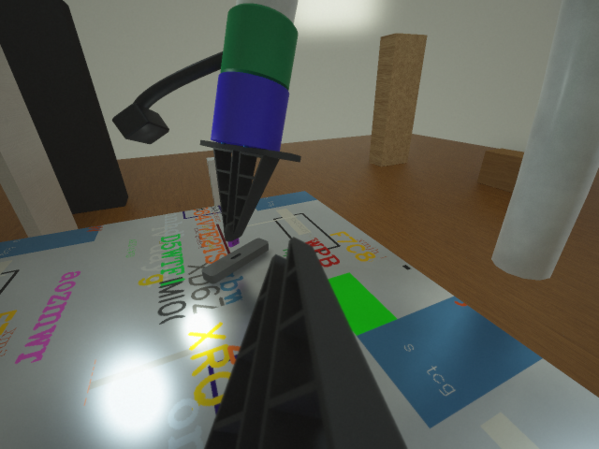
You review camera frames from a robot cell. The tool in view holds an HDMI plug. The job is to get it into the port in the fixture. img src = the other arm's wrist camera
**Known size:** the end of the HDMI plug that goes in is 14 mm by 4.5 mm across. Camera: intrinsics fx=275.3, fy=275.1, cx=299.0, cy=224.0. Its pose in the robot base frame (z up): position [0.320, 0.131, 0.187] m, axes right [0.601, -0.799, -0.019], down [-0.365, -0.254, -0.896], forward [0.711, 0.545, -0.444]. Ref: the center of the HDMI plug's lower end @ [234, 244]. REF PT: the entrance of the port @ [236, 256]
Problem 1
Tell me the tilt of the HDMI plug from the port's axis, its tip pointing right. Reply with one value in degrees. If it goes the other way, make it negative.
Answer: 0

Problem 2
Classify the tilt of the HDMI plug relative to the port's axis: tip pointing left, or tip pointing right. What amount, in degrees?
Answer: 0 degrees

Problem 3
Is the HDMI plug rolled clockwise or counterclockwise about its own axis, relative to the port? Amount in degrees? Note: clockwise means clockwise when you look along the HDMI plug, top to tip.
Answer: Unclear from this view: somewhere between 9 degrees clockwise and 28 degrees counterclockwise. I'd look again from closer, or from another side.

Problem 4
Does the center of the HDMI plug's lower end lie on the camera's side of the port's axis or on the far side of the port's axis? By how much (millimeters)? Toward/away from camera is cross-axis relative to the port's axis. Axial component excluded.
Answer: Unclear from this view: somewhere between 6.0 mm to the camera's side and 4.0 mm to the far side. A closer look or another angle would help.

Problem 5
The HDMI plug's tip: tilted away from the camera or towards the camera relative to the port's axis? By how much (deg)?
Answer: 0 degrees

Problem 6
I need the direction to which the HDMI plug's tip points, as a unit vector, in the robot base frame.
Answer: [0.00, 0.00, -1.00]

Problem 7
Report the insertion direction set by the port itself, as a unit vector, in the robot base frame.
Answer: [0.00, 0.00, -1.00]
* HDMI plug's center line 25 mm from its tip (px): [231, 225]
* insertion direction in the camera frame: [0.02, 0.90, 0.44]
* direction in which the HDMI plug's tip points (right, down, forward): [0.02, 0.90, 0.45]
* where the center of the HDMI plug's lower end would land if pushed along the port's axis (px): [236, 256]
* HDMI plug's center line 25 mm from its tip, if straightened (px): [231, 225]
